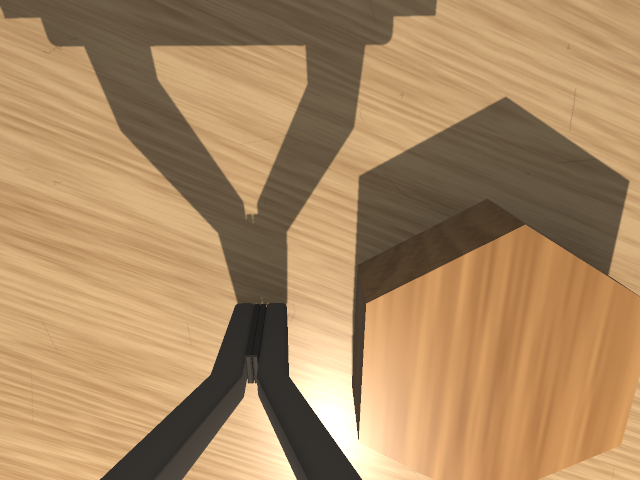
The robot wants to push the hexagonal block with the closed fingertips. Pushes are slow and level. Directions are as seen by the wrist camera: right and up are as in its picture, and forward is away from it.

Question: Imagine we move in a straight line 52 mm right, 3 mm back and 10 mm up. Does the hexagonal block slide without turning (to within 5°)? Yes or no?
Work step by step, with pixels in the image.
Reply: The push goes from (261, 316) to (431, 283).
In the image, it goes mostly right.
The center of mass is at (484, 351). Projected to the push's height, it's at (476, 339).
The push's line passes above the center of mass.
Pushing right, above the center of mass, turns it clockwise.
Answer: No

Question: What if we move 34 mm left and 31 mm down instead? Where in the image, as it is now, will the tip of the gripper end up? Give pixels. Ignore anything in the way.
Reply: (151, 415)
